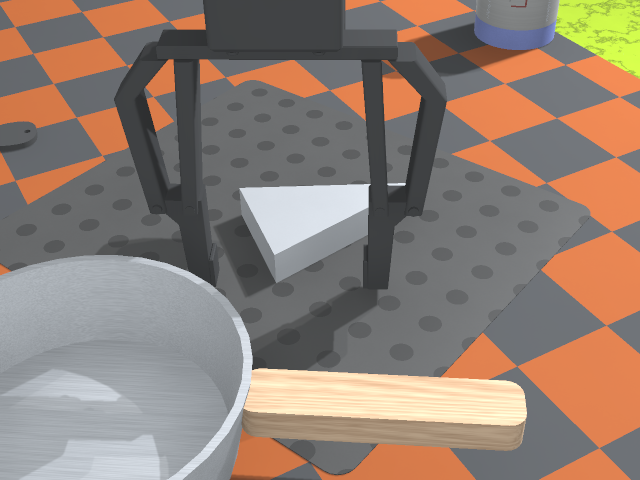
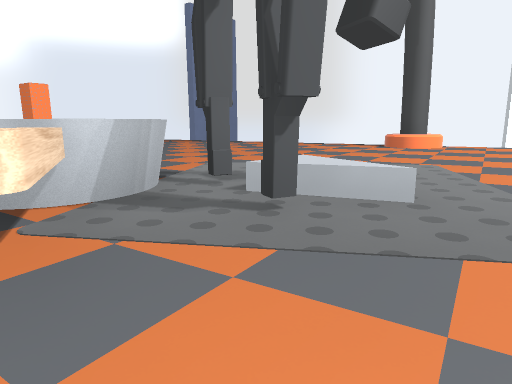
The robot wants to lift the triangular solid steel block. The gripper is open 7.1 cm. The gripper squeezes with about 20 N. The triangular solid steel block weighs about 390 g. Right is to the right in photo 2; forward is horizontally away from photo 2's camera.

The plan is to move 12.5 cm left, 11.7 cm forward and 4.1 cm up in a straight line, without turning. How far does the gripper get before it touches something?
About 8.8 cm
